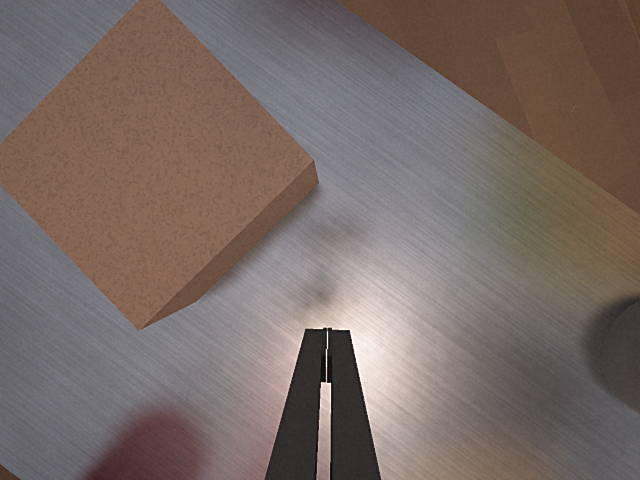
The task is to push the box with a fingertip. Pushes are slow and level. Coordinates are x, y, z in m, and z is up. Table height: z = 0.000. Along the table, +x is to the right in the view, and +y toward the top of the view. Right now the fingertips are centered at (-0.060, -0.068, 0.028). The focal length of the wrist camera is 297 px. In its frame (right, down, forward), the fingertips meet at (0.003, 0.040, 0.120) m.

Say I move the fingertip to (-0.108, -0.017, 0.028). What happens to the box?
It slides along with almost no turn.

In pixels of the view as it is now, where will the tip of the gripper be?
(210, 212)

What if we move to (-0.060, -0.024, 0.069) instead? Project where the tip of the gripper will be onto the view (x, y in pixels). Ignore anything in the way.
(325, 227)

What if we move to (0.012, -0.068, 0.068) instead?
(602, 398)

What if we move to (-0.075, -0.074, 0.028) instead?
(290, 352)
